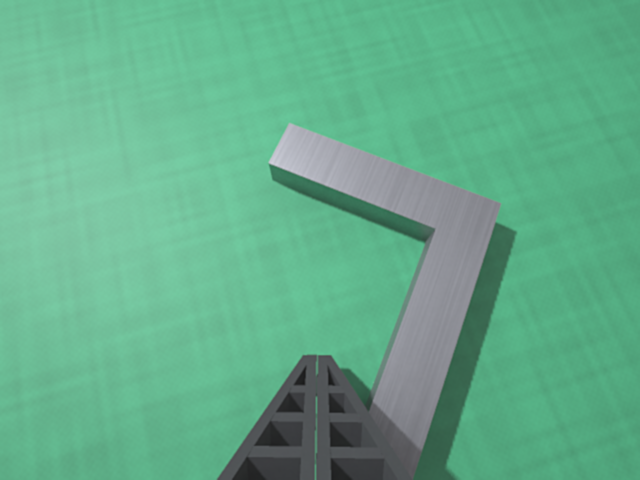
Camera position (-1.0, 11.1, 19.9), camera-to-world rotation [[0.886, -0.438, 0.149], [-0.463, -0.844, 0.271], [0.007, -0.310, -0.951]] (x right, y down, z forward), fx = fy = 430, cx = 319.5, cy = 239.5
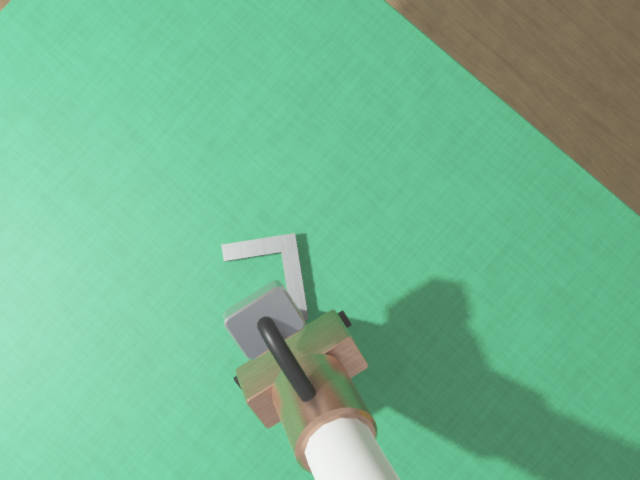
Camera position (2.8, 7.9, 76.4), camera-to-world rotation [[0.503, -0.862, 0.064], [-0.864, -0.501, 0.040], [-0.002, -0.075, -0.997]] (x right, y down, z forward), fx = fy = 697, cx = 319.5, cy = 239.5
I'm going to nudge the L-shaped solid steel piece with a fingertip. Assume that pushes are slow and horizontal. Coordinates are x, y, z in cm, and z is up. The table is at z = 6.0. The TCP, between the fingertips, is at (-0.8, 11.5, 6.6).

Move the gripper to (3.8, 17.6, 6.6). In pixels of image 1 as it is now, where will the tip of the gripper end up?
(354, 139)

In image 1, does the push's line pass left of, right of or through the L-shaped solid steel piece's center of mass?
Left of it

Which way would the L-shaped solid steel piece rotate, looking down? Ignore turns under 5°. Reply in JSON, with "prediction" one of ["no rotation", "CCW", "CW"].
{"prediction": "CW"}

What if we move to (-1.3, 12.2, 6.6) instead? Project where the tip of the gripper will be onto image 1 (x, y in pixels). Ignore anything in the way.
(293, 348)
